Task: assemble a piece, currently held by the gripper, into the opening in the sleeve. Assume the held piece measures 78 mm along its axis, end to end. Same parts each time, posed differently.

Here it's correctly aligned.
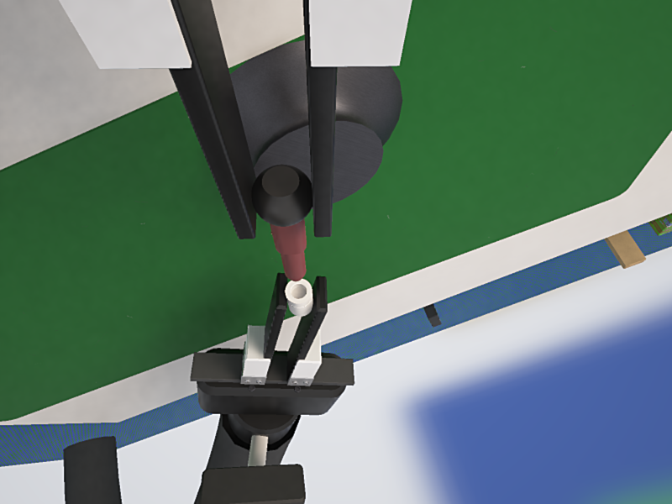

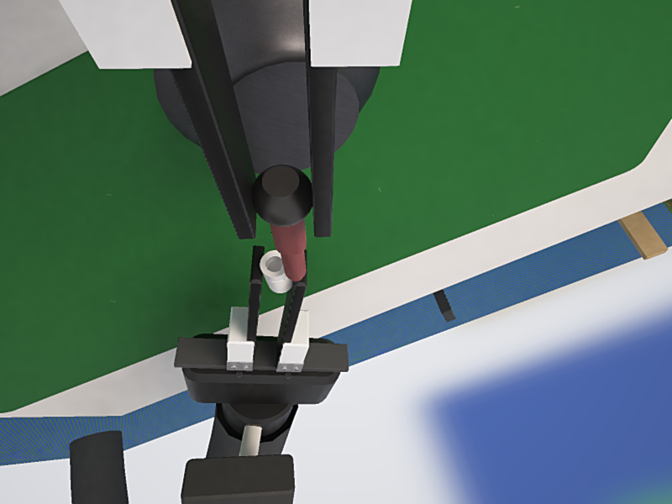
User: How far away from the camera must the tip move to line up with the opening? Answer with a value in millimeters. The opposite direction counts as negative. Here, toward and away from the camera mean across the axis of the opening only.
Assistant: +9.1
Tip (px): (296, 274)
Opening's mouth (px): (274, 263)
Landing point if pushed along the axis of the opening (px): (296, 275)
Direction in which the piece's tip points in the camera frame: [-0.02, 0.42, 0.91]

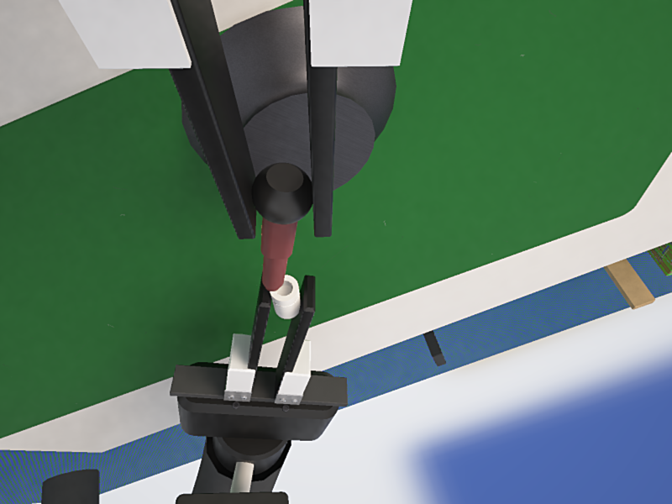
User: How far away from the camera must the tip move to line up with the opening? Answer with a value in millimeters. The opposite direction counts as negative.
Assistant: +0.8
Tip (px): (272, 284)
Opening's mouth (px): (284, 287)
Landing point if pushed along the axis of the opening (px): (274, 291)
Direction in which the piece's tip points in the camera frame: [-0.18, 0.49, 0.85]

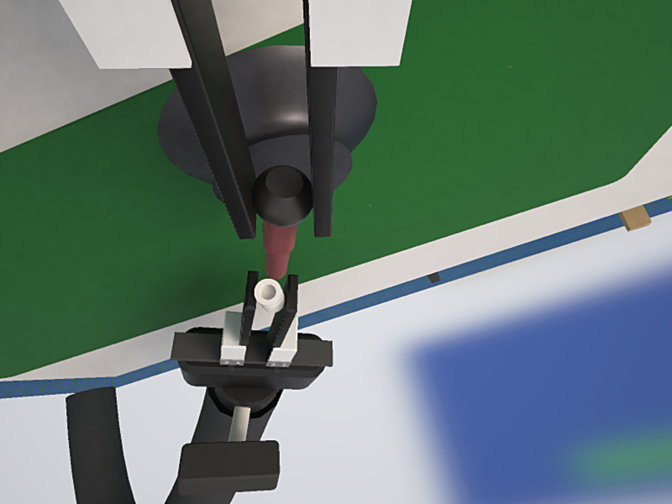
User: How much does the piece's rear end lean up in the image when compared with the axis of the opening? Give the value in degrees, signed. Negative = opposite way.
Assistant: +6
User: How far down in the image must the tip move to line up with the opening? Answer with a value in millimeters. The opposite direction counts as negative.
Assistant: +4.1
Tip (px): (275, 273)
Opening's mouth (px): (267, 291)
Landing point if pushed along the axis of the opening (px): (280, 284)
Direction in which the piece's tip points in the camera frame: [-0.16, 0.40, 0.90]

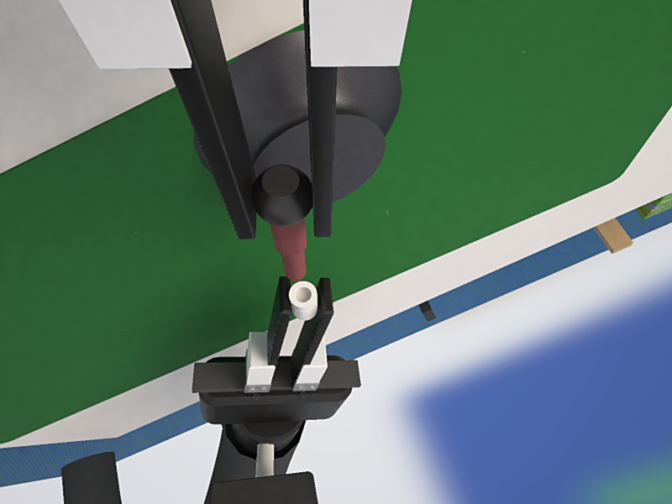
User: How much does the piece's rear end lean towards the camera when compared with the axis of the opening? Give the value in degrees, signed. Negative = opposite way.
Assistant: 0
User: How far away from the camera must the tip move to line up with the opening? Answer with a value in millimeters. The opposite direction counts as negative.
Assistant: -4.7
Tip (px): (296, 274)
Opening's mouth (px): (303, 294)
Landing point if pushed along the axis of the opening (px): (297, 286)
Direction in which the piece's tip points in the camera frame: [-0.02, 0.42, 0.91]

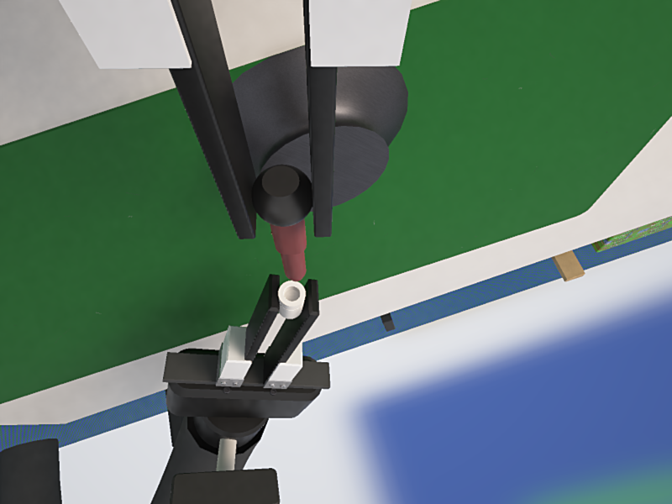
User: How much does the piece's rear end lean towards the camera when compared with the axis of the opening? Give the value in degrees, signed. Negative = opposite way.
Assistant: +1
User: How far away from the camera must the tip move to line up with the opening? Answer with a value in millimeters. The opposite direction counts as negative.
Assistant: -1.9
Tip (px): (296, 274)
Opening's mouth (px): (291, 293)
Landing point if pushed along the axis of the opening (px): (293, 290)
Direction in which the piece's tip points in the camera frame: [-0.02, 0.42, 0.91]

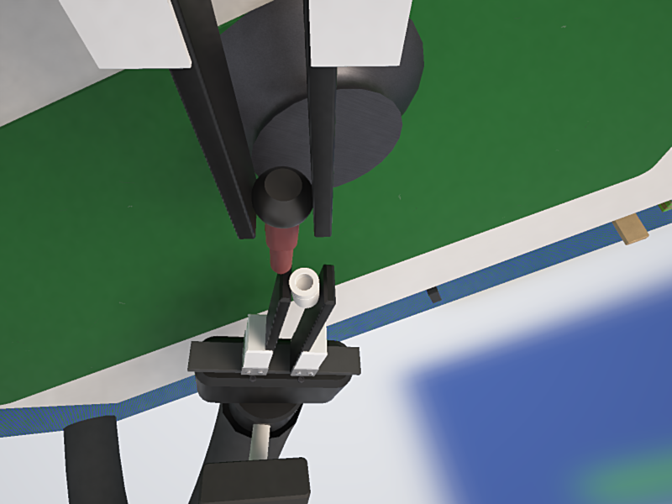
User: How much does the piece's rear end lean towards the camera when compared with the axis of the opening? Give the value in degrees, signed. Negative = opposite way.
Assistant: +2
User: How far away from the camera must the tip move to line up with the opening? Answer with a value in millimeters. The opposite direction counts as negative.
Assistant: -9.4
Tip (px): (280, 267)
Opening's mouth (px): (304, 281)
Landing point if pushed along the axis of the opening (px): (281, 267)
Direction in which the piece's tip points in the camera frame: [-0.13, 0.36, 0.93]

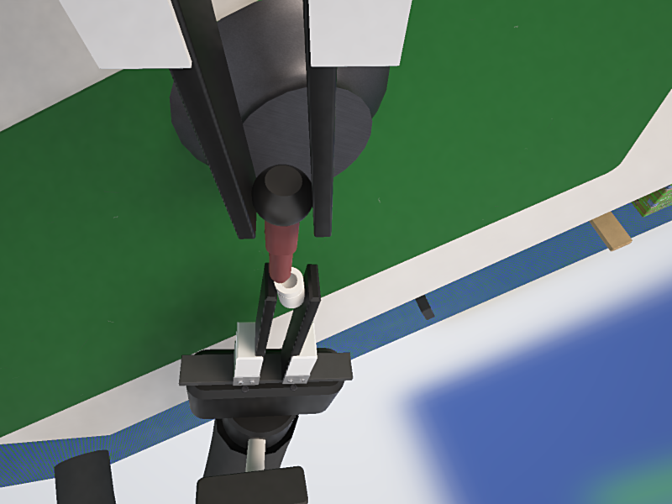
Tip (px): (280, 276)
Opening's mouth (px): (288, 280)
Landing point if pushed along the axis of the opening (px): (281, 281)
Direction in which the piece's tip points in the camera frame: [-0.13, 0.43, 0.89]
